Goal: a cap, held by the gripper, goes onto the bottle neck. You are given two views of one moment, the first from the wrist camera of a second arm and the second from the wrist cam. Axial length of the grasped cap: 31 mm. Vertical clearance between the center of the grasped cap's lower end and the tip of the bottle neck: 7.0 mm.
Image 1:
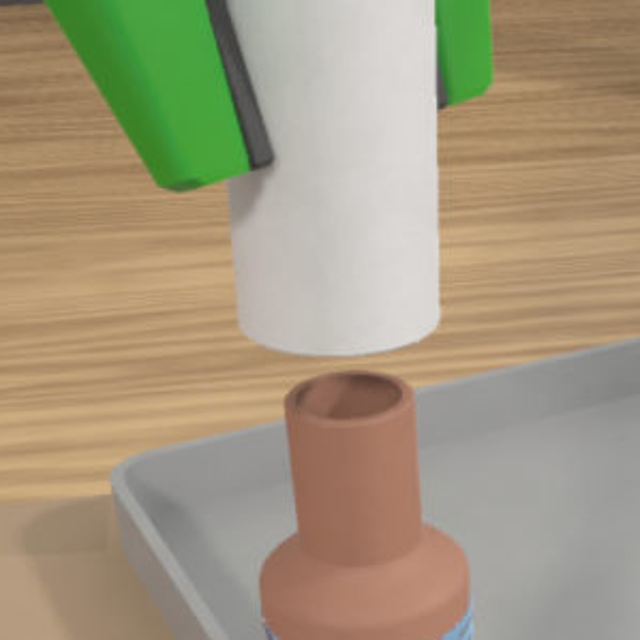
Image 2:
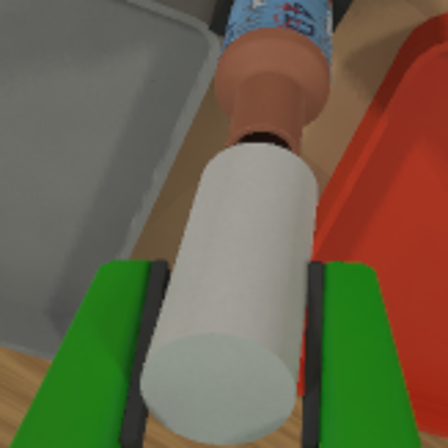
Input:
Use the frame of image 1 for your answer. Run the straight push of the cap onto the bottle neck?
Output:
Yes. It's lined up and straight, so slide it straight on.
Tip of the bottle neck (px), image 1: [349, 396]
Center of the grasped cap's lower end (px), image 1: [339, 322]
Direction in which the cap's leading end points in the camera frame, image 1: [-0.01, 0.85, 0.52]
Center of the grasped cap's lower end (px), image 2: [259, 189]
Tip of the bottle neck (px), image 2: [262, 157]
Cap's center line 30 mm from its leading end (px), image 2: [220, 379]
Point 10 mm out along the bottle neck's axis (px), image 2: [255, 204]
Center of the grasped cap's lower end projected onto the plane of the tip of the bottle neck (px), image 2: [263, 157]
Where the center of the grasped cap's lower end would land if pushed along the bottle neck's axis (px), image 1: [346, 397]
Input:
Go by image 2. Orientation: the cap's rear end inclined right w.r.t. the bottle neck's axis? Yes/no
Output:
No
